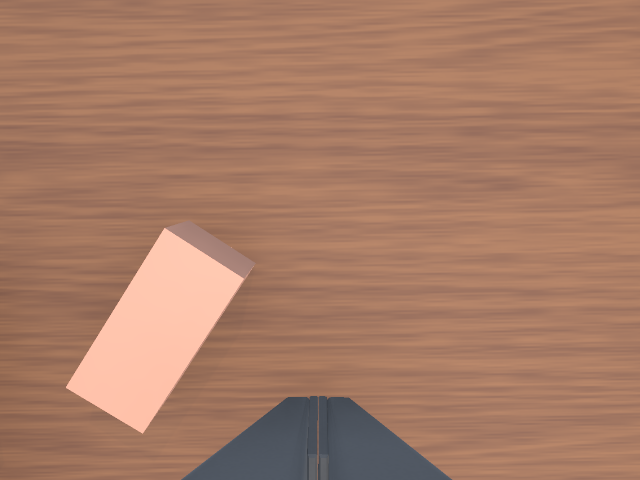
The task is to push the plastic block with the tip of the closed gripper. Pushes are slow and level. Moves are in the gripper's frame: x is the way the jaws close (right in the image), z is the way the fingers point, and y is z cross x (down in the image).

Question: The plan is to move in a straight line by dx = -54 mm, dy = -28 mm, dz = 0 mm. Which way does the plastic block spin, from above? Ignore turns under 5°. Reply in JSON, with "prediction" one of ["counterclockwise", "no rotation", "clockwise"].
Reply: {"prediction": "clockwise"}
